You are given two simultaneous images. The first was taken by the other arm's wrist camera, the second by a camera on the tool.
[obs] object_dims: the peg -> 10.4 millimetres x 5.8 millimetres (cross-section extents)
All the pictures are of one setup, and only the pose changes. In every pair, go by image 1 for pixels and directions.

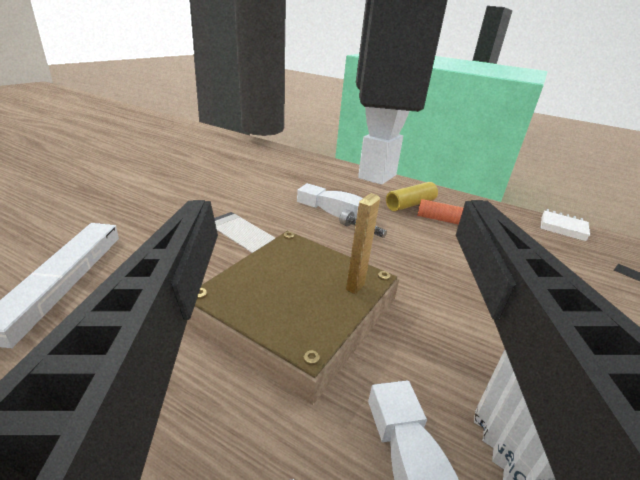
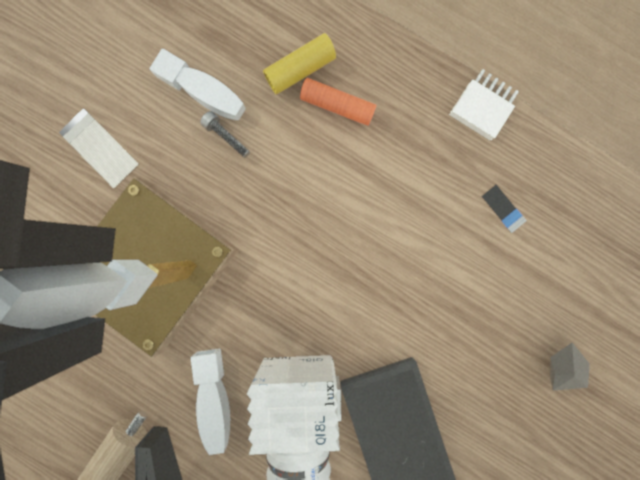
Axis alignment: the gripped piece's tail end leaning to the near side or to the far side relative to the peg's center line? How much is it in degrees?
2° to the far side
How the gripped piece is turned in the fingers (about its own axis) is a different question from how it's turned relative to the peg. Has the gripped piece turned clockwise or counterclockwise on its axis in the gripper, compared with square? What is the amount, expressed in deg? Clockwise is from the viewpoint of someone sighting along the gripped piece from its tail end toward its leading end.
30° clockwise
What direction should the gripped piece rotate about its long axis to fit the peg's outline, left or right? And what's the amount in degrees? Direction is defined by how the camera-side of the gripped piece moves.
1° left
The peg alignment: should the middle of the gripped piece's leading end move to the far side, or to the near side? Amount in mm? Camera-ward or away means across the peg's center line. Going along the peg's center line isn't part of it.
0.9 mm to the far side
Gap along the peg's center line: 9.7 mm

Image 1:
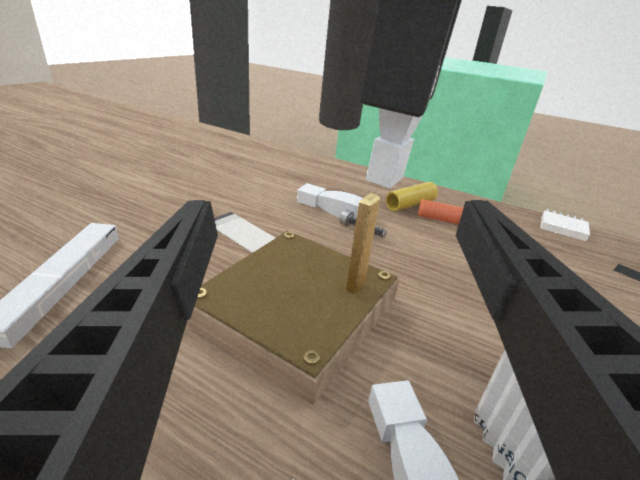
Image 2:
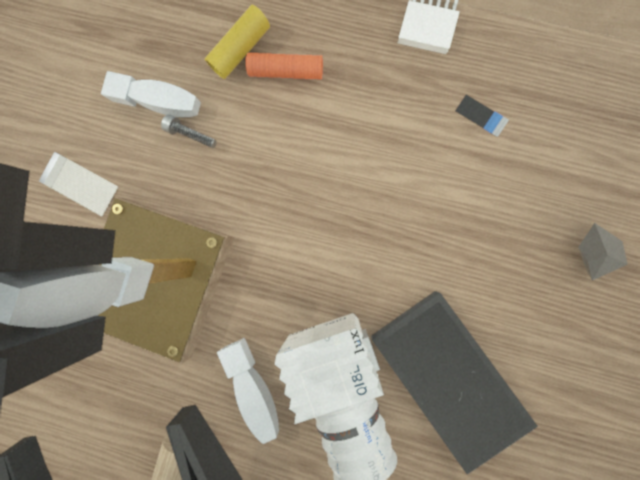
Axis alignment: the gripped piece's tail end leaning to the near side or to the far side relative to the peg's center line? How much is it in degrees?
1° to the near side
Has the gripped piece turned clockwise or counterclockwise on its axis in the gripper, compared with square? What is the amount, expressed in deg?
11° clockwise
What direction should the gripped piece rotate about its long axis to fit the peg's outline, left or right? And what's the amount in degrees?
2° left
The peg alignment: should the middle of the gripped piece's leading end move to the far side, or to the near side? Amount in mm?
2.2 mm to the far side
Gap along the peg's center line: 9.8 mm

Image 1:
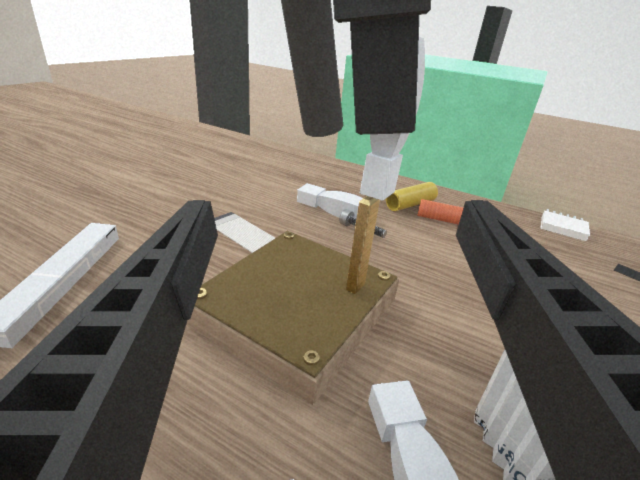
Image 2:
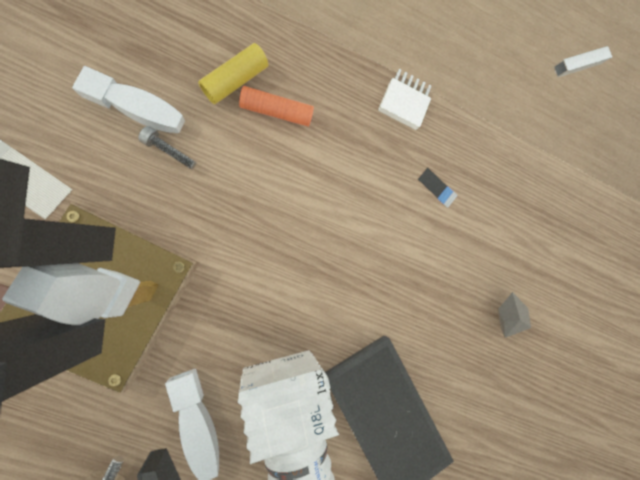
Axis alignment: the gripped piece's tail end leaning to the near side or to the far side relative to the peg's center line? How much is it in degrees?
5° to the far side
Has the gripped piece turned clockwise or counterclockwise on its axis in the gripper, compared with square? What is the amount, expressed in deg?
18° clockwise
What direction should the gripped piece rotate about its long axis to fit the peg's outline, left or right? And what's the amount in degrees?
4° left
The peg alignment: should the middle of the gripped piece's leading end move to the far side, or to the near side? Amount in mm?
2.2 mm to the near side
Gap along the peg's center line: 1.3 mm

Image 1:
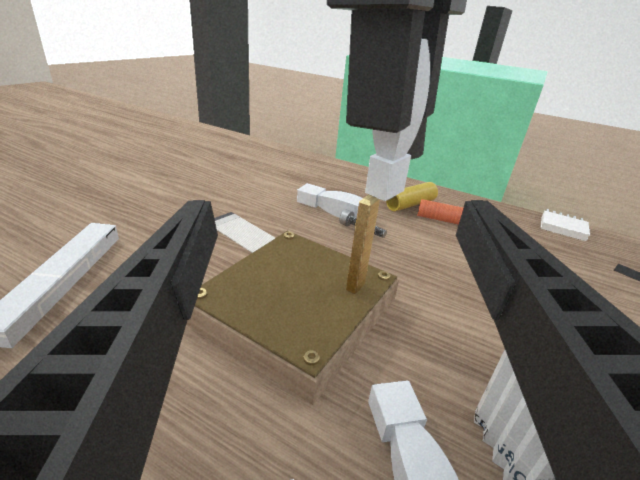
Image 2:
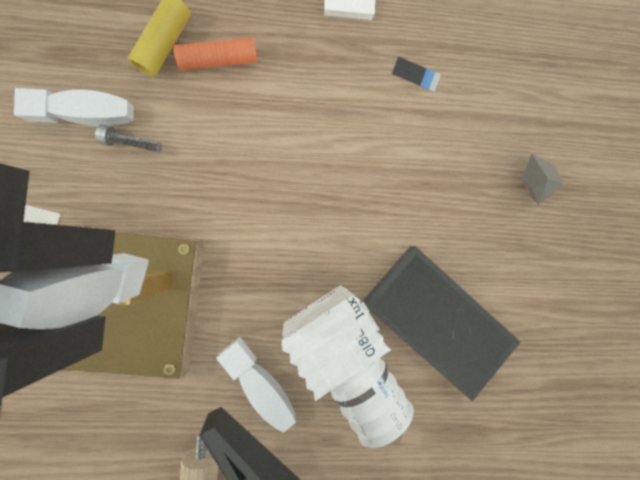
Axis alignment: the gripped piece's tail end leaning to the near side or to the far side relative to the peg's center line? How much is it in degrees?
2° to the near side
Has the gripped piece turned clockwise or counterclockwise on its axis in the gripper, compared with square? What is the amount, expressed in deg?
10° clockwise
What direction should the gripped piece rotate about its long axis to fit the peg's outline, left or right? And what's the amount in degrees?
9° right
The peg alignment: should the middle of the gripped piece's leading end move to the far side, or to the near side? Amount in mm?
6.5 mm to the near side
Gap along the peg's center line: 0.4 mm

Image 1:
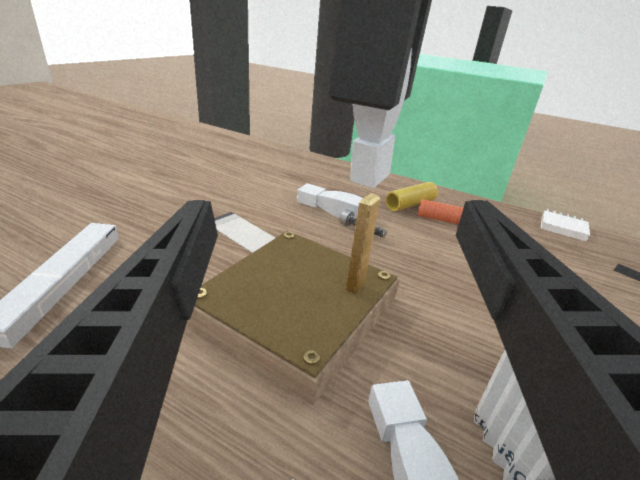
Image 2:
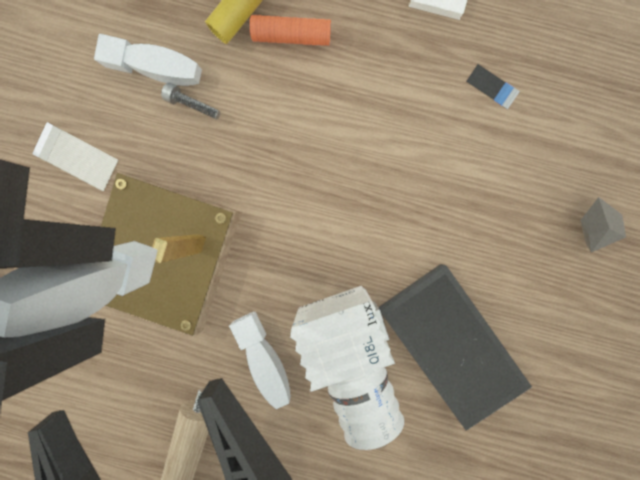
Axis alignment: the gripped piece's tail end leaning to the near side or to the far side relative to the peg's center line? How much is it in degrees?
5° to the near side
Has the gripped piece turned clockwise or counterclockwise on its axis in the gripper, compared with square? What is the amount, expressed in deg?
14° clockwise
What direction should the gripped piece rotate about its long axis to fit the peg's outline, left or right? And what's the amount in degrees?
0°
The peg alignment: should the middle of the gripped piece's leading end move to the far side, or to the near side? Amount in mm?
3.8 mm to the far side
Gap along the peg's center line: 10.0 mm
